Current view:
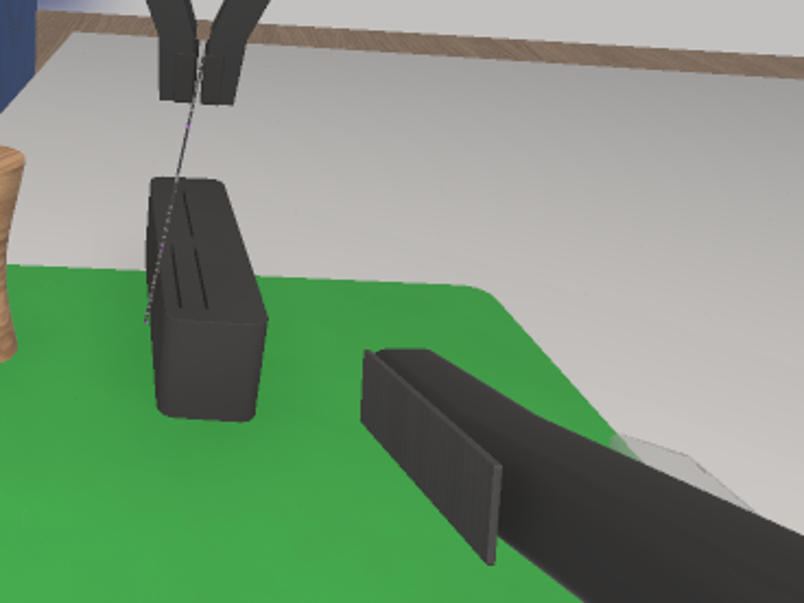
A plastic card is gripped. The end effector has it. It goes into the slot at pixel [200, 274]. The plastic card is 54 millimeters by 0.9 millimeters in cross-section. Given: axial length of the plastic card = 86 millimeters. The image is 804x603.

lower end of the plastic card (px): (149, 302)
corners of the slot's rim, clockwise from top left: (192, 245), (195, 245), (208, 307), (205, 307)
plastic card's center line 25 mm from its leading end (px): (164, 234)
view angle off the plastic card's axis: 76°
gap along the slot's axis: 7 mm
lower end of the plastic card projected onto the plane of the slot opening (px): (148, 320)
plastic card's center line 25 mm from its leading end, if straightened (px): (155, 238)

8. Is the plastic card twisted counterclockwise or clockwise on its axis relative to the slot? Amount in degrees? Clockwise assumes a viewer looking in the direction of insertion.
8° clockwise

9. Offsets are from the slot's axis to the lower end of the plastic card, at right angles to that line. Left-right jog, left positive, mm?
-17 mm

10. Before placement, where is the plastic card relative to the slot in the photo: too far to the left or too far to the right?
It's too far to the left.

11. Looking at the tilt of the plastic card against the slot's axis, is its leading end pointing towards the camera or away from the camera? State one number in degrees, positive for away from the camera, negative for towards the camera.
-15

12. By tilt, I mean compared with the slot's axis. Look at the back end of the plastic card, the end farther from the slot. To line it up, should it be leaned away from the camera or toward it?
Toward it

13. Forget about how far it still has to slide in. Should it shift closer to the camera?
No

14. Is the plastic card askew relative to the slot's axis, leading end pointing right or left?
left

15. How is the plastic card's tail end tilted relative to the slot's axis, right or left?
right
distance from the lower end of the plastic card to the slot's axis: 43 mm
